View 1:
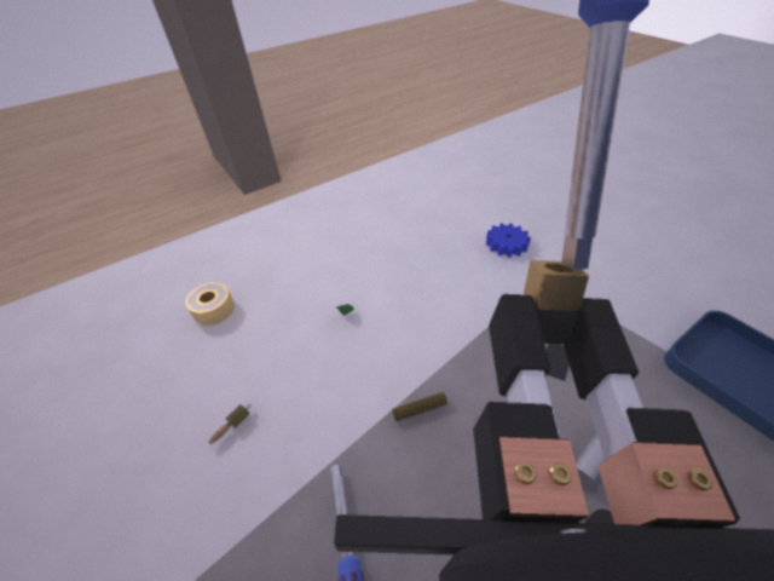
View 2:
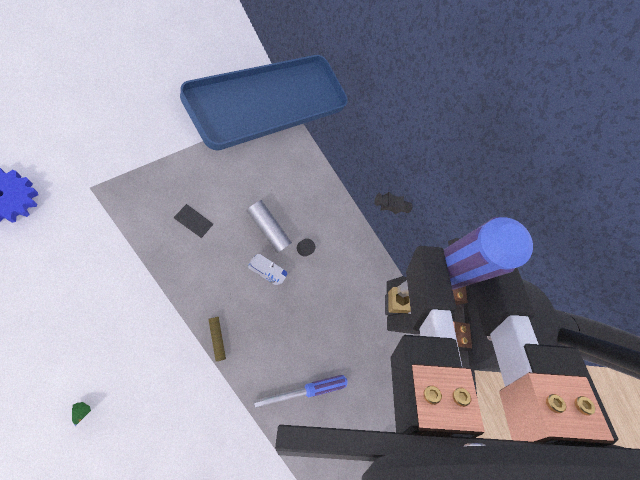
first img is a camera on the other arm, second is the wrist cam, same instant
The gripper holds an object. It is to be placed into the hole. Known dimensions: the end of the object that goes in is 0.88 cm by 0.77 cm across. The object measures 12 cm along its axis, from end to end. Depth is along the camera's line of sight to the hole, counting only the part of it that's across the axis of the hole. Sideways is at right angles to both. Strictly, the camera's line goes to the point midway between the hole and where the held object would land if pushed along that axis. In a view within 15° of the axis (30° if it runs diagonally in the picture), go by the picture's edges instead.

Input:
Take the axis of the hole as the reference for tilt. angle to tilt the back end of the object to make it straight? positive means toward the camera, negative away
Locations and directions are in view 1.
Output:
-3°
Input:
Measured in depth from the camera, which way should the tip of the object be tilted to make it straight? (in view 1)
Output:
Toward the camera
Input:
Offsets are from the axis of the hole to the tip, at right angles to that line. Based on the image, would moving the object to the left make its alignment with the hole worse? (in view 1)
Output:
No
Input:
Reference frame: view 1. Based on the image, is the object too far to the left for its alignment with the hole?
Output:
No
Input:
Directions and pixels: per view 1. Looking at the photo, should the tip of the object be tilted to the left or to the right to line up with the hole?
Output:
To the left.
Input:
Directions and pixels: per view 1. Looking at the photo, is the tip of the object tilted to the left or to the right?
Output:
To the right.
